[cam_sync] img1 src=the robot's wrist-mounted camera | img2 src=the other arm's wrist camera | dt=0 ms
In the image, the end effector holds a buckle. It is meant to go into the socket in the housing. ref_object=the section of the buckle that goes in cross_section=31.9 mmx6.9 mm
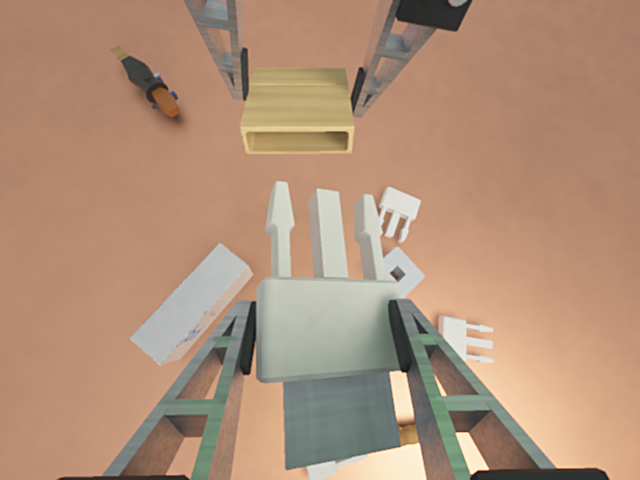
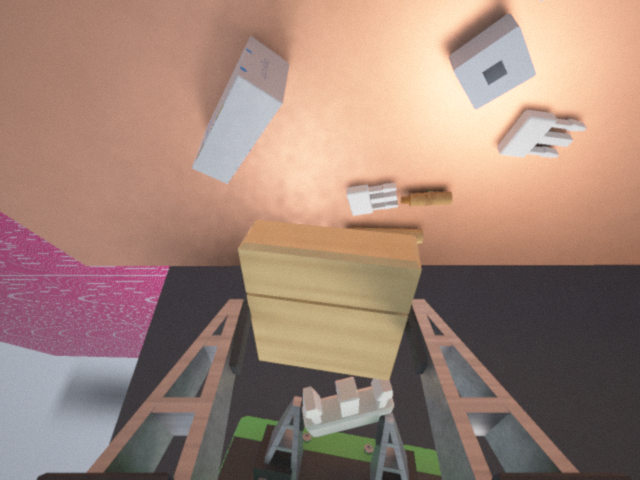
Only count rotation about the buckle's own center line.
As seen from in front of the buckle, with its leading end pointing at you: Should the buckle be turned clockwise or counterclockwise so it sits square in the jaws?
Clockwise
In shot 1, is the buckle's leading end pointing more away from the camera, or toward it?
Away
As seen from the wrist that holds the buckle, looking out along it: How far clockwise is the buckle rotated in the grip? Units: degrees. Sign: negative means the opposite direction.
20.4
